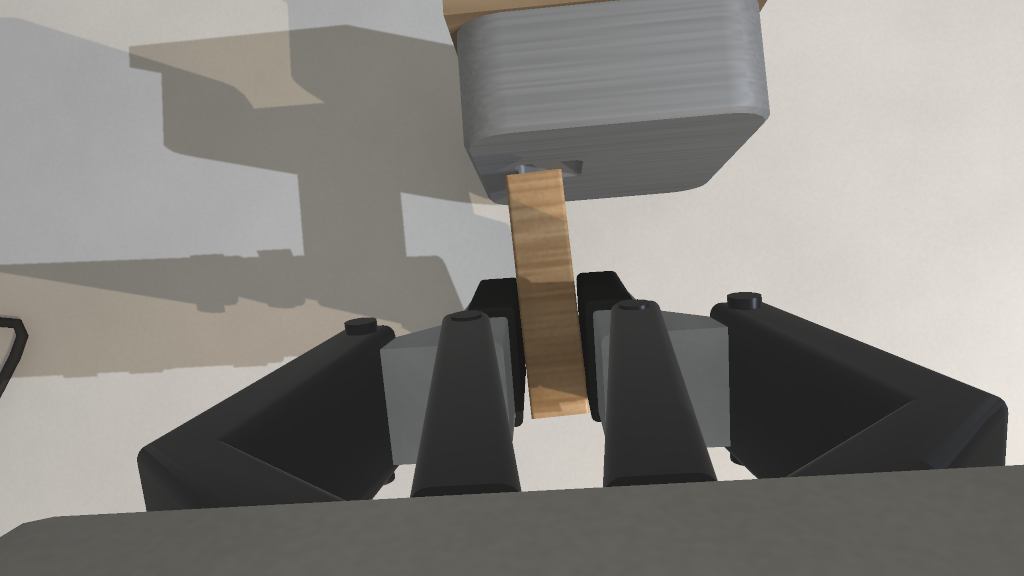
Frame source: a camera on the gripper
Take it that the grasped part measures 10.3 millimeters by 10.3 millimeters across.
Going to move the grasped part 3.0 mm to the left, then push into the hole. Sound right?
Not yet. That move goes the wrong way. Swing the grasped part's tail end 2.1 degrees to the left, pivoting on its tip. Shift the grasped part 3.0 mm to the right. Then guide it straight in.
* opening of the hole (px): (549,170)
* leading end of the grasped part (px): (533,178)
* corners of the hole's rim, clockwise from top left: (516,165), (581,160), (579,175), (519,180)
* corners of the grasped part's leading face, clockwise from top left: (504,175), (561,168), (560,181), (508,187)
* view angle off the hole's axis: 76.1 degrees
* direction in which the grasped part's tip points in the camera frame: [-0.11, -0.99, 0.08]
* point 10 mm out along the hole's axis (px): (553,222)
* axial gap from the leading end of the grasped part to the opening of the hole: 1.3 mm
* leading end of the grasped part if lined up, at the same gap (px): (549,177)
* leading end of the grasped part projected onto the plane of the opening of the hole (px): (533,172)
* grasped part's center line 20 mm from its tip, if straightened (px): (541,283)
